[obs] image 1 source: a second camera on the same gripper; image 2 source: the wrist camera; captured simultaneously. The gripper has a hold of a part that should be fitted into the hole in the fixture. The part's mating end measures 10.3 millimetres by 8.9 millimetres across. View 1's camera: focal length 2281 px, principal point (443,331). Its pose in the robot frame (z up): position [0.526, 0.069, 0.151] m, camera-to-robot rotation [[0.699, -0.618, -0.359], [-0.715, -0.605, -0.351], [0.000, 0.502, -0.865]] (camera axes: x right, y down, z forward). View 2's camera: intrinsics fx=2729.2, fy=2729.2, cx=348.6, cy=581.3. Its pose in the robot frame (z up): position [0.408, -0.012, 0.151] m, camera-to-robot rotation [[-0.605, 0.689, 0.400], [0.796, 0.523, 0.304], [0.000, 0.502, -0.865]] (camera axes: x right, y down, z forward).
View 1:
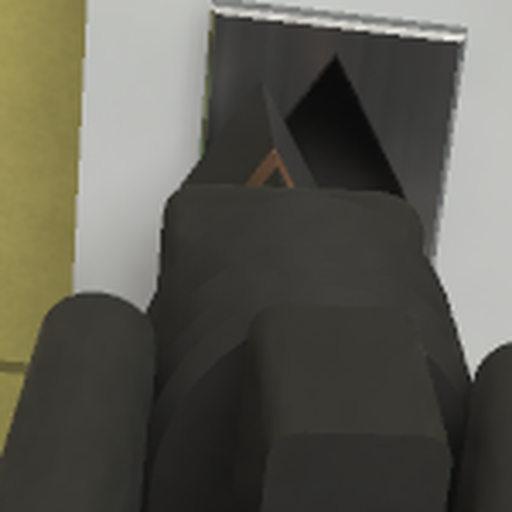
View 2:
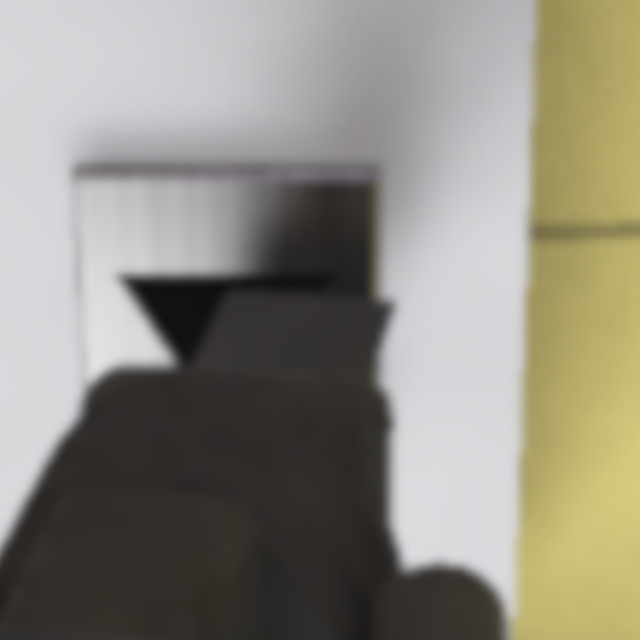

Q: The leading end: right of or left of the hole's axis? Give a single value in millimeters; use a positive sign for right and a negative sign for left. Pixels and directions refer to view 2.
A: +5.2

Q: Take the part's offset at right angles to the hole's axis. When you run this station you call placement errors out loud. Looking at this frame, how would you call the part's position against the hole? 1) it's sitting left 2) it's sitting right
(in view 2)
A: 2
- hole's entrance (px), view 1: (325,151)
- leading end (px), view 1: (253,149)
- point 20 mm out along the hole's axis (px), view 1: (311,284)
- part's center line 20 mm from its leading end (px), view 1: (276,287)
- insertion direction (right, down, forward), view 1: [0.00, -0.50, 0.86]
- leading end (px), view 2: (314,338)
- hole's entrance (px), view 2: (229,332)
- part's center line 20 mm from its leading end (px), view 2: (255,492)
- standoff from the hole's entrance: 0.9 mm
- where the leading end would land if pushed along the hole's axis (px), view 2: (314,332)
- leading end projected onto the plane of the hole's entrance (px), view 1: (254,144)
